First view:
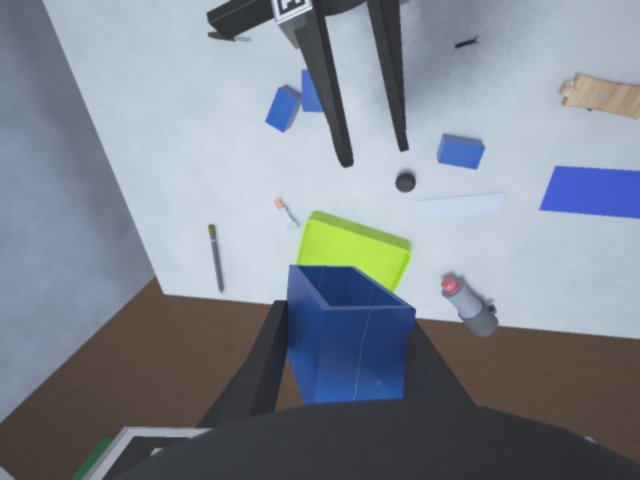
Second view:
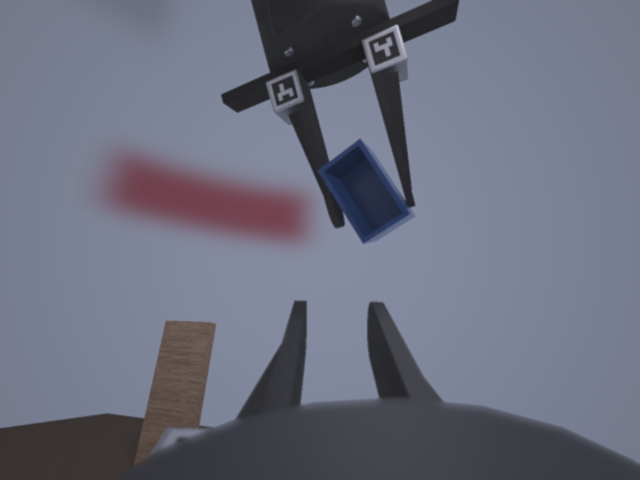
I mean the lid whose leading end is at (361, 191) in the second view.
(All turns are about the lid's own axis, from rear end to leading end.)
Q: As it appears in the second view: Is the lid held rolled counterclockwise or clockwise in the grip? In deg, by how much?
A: 17.1 degrees counterclockwise
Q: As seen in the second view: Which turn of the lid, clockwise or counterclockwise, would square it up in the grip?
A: clockwise
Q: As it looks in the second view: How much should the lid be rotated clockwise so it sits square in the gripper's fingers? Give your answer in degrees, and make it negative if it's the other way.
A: +17.1
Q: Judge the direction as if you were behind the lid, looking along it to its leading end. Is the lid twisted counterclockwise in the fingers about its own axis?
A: no
